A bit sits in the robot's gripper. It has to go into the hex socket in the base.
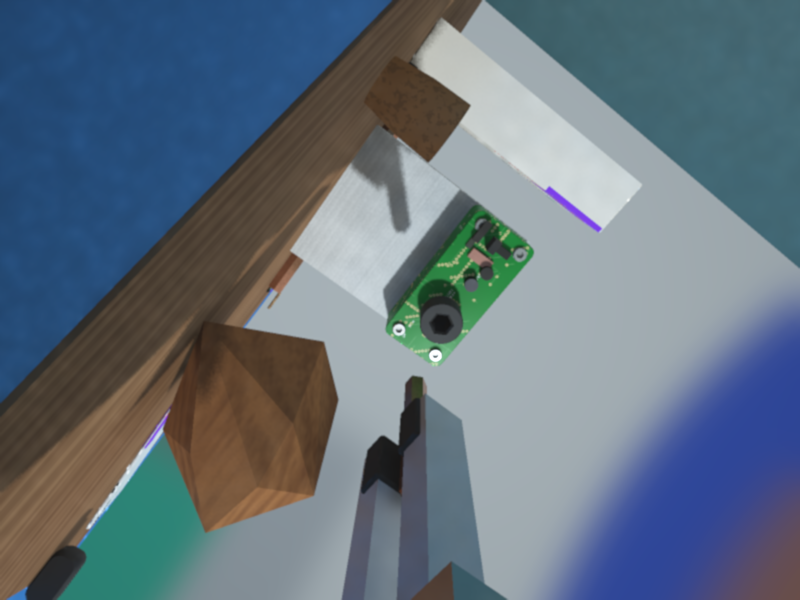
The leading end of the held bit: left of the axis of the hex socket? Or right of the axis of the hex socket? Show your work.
Tip at (416, 384), hex socket at (441, 324)
Gap along the axis ≈ 35.8 mm
Pushed straight in, it lands at (416, 346)
Its miss has a component of 25.7 px left
Scale that way ≈ 2.28 px/mm
Offset = 25.7 / 2.28 = 11.3 mm
So: left

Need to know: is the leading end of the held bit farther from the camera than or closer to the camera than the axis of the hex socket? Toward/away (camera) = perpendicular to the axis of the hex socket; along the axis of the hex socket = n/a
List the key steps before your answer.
Tip at (416, 384), hex socket at (441, 324)
Gap along the axis ≈ 35.8 mm
Pushed straight in, it lands at (416, 346)
Its miss has a component of 21.8 px farther from the camera
Scale that way ≈ 2.12 px/mm
Offset = 21.8 / 2.12 = 10.3 mm
So: farther

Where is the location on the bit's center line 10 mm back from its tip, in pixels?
(415, 396)

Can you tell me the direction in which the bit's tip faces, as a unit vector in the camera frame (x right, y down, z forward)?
[0.04, -0.31, 0.95]

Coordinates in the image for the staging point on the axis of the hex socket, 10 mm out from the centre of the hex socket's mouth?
(442, 332)

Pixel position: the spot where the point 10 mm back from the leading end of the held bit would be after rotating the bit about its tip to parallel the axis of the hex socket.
(415, 396)

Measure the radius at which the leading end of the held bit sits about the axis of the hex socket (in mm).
15.3
